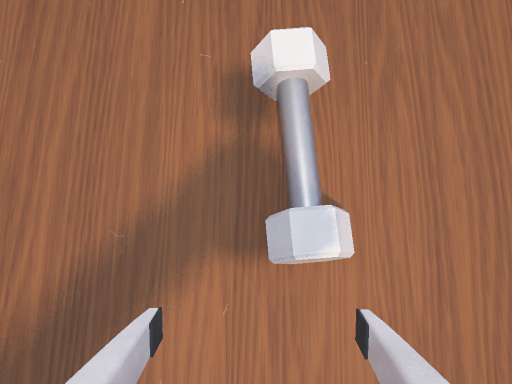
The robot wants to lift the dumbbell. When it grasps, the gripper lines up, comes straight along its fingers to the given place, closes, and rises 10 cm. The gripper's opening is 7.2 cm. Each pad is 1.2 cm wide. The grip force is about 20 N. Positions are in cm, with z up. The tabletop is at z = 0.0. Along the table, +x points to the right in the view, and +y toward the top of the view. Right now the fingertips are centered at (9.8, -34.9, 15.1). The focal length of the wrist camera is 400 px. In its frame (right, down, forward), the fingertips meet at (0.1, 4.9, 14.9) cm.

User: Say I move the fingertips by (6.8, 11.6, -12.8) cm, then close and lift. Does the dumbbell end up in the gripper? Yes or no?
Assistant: No

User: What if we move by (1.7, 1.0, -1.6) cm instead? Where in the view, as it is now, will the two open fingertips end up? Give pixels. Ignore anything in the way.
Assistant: (214, 295) and (387, 296)

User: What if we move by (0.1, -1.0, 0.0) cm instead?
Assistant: (162, 352) and (358, 354)

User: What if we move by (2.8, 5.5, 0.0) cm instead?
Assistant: (239, 180) and (418, 180)

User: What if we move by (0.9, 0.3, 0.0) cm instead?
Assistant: (188, 315) and (380, 316)

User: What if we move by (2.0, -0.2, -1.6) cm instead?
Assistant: (219, 324) and (395, 325)

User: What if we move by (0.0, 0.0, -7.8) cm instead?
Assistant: (195, 310) and (322, 311)

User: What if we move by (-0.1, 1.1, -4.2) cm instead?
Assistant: (182, 292) and (332, 293)
